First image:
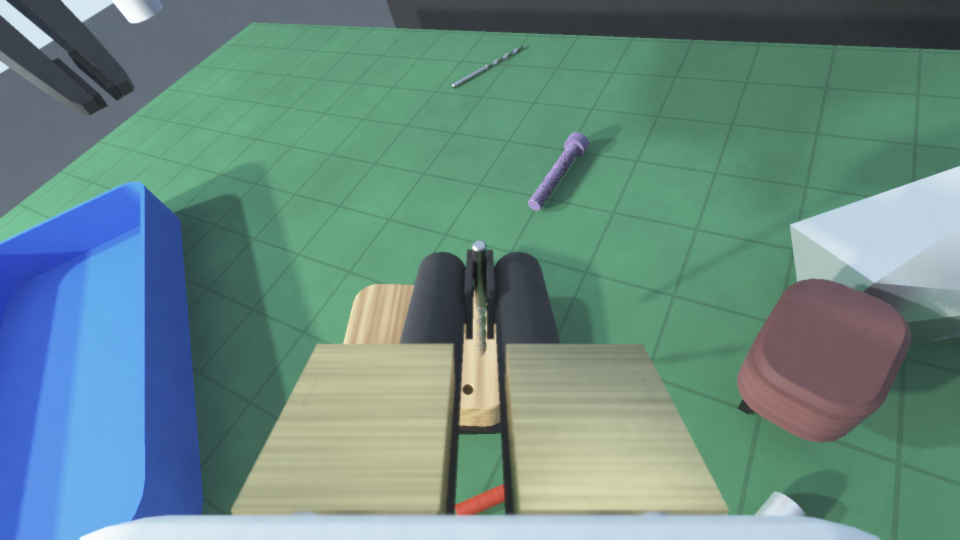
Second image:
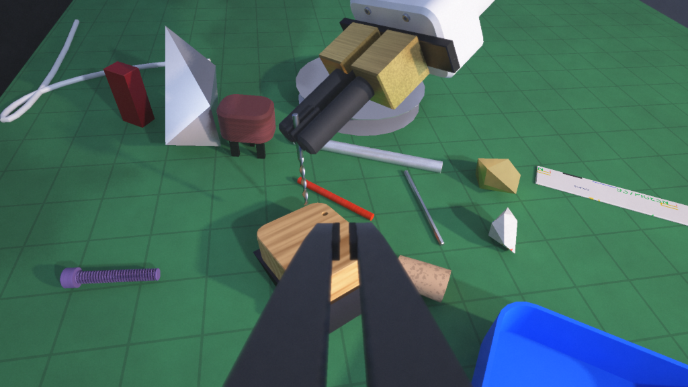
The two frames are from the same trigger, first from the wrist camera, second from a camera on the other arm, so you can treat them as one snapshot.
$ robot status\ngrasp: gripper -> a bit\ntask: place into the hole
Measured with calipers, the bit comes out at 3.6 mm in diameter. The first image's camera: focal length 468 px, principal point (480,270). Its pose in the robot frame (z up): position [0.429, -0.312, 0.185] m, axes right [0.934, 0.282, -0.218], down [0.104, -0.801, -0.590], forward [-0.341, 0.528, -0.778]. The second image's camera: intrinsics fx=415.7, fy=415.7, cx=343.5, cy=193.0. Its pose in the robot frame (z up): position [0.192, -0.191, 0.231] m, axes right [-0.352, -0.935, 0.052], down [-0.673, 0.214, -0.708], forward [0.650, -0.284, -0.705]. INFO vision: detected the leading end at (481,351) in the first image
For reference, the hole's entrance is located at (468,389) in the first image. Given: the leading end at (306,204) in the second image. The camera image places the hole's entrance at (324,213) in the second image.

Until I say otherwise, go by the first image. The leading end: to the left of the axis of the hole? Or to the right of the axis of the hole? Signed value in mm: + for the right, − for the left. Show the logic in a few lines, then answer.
Leading end at (481,351), hole at (468,389)
Gap along the axis ≈ 10.4 mm
Pushed straight in, it lands at (481,364)
Its miss has a component of 13.9 px to the right
Scale that way ≈ 2.63 px/mm
Offset = 13.9 / 2.63 = 5.3 mm
=> 5.3
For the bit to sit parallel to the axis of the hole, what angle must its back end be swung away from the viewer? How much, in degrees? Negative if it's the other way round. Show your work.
If it were straight, the bit would be seen about 27° from end-on
It's seen about 25° from end-on
Its back end leans 27 - 25 = 2° toward the viewer, so its leading end points away from the viewer
=> 2
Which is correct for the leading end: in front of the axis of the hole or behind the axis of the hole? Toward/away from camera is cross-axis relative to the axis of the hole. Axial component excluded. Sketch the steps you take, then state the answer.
The first image: leading end at (481,351), hole at (468,389)
The second image: leading end at (306,204), hole at (324,213)
Let g be the gap along the axis, d the offset away from the first image's camera, and s the offset to the right in the first image
s ≈ 5.3 mm
In the first image it looks 13.1 mm out along the axis: 0.38 g + 0.92 d - 0.04 s = 13.1
In the second image it looks 7.8 mm out along the axis: 0.8 g - 0.32 d + 0.51 s = 7.8
Solving: g = 10.4 mm, d = 10.2 mm
=> behind
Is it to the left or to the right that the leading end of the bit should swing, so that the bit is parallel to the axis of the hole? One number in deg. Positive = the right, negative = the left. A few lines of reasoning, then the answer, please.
Leading end at (481,351)
50 mm back along its center line: (479,274)
If it were straight, that would be at (482,271)
The difference has a component of 2.4 px to the left
At about 3.54 px/mm, that's 2.4 / 3.54 = 0.7 mm
Its back end leans asin(0.7 / 50) = 1° that way, so its leading end points to the right
=> -1
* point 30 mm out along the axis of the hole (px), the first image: (466,352)
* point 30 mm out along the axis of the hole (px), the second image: (320,176)
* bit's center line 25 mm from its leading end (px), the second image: (302,171)
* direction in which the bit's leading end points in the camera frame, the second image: [0.05, 0.82, 0.56]
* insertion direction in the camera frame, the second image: [0.07, 0.82, 0.57]
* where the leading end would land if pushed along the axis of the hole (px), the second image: (308,216)
